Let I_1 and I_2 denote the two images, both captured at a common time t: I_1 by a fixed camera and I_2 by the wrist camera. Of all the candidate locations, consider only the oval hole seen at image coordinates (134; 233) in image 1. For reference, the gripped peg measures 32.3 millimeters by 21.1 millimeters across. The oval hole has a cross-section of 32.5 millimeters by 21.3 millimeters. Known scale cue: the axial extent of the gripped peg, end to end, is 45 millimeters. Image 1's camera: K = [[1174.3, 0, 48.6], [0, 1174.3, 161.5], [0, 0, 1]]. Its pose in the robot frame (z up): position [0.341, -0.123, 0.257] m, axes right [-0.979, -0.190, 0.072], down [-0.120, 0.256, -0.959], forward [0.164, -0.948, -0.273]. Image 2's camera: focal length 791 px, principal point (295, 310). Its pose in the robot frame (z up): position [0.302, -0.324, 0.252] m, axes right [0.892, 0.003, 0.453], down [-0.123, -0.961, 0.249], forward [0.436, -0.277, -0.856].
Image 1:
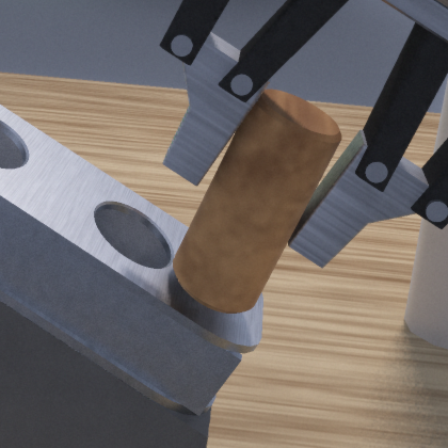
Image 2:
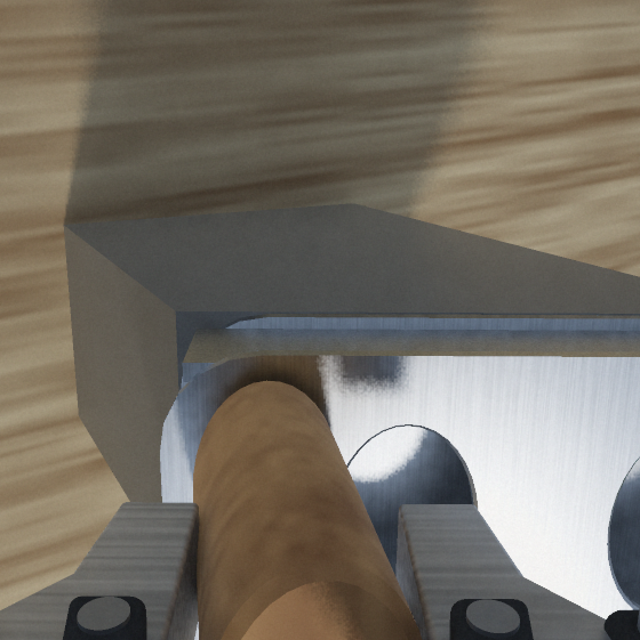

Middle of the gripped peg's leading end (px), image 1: (212, 283)
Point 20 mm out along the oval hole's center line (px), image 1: (180, 167)
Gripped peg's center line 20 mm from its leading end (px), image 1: (250, 209)
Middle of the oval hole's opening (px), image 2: (404, 526)
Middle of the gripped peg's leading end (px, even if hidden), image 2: (266, 482)
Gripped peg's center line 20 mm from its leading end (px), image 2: (284, 562)
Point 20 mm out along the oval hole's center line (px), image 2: (423, 611)
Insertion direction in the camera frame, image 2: [0.01, -0.28, 0.96]
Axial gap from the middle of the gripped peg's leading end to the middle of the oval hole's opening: 3.3 mm
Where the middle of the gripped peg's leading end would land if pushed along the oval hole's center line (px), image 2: (267, 471)
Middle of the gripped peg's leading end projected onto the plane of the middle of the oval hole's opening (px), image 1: (204, 294)
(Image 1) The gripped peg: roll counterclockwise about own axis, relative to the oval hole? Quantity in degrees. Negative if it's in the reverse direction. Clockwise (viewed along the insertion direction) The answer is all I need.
0
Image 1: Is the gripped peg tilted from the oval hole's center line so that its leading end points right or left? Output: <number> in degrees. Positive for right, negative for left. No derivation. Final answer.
9
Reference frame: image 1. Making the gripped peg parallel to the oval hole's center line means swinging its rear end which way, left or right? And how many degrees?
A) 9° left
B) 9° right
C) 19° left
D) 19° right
B
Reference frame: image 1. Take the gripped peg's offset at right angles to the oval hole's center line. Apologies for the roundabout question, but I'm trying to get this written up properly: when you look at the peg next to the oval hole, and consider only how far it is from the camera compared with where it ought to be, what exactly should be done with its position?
Move it farther from the camera
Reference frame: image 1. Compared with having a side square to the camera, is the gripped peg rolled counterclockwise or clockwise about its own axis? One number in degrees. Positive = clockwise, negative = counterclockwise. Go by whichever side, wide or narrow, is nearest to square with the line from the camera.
-6
